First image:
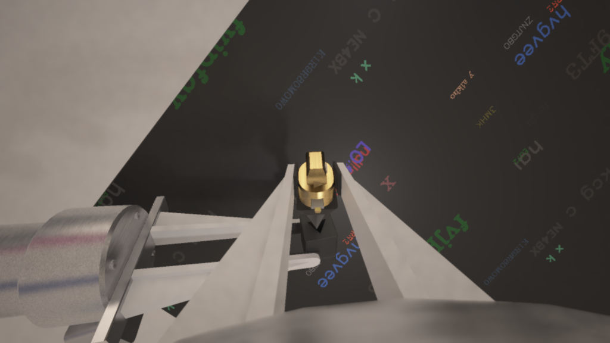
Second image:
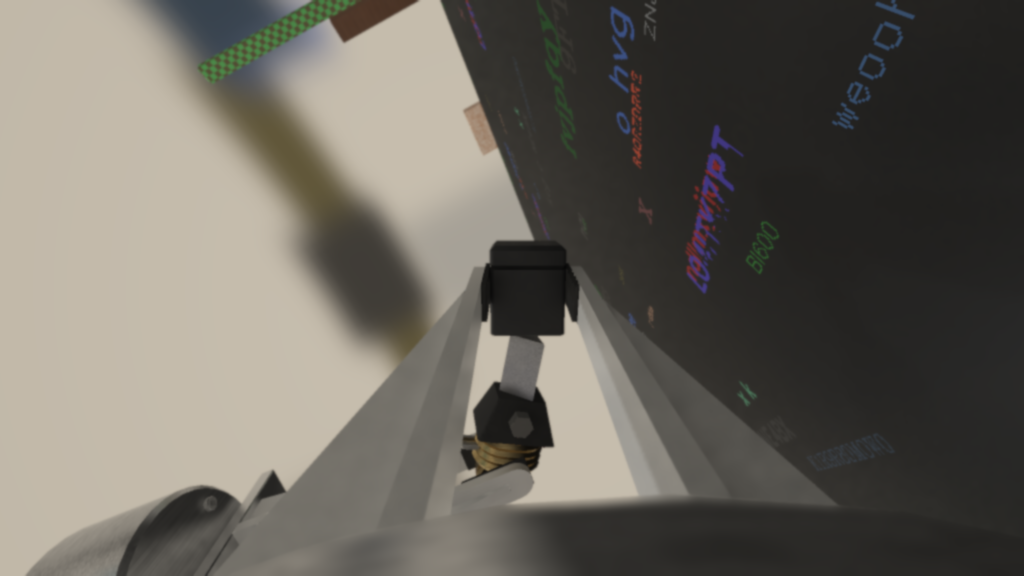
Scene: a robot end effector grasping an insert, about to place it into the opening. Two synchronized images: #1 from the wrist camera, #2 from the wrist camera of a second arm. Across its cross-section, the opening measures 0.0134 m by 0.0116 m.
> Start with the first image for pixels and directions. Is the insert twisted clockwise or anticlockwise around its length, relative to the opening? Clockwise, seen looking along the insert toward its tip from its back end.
Clockwise

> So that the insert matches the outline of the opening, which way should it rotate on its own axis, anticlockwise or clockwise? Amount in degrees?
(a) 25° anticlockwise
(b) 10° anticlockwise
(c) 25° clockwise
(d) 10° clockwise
b

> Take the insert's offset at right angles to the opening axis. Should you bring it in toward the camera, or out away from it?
In toward the camera

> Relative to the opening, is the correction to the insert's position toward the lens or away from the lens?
Toward the lens

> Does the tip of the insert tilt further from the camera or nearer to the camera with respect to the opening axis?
Further

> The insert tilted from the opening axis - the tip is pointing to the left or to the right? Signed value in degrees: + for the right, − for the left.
0
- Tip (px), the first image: (316, 219)
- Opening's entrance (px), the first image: (317, 224)
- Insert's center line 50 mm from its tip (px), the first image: (315, 171)
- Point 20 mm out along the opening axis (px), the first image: (317, 204)
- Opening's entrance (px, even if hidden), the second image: (526, 326)
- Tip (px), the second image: (530, 337)
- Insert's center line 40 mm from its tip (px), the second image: (508, 442)
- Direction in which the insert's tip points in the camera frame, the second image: [0.19, -0.97, -0.15]
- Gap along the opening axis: 3.8 mm
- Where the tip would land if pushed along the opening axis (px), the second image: (530, 326)
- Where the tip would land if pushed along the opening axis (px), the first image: (316, 223)
